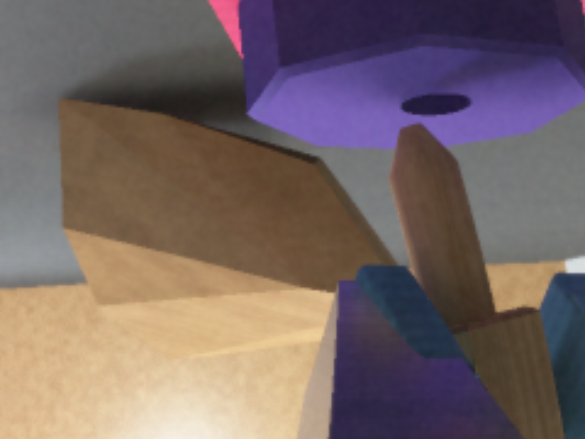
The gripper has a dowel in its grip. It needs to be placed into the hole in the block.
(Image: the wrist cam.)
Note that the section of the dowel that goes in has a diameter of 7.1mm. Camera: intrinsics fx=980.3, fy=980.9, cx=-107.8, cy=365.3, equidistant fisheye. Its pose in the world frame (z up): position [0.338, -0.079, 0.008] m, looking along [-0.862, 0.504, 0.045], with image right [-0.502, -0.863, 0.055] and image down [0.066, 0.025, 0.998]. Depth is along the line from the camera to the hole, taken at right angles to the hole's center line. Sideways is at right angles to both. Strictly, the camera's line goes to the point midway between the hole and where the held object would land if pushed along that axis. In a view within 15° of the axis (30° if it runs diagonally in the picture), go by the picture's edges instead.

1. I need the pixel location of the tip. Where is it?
[410, 127]

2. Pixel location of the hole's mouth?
[436, 104]

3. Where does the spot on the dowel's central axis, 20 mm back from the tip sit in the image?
[464, 334]

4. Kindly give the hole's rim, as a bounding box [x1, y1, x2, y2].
[400, 93, 472, 115]

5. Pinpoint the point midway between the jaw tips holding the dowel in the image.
[458, 335]

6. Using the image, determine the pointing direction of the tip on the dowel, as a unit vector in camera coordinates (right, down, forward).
[-0.22, -0.97, 0.05]

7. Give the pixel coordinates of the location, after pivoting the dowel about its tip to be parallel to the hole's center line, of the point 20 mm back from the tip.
[425, 339]

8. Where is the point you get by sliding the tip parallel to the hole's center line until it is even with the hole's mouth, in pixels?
[407, 101]

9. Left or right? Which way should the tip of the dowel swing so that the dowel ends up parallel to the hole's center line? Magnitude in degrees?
Right, 11°

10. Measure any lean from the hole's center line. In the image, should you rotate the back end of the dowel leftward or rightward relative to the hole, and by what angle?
Leftward, 11°

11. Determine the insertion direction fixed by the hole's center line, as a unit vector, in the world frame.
[-0.10, 0.00, -0.99]

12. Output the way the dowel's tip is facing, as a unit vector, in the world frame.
[0.00, 0.19, -0.98]

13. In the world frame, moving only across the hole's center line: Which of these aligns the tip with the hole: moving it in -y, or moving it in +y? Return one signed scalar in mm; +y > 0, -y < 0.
-2.9
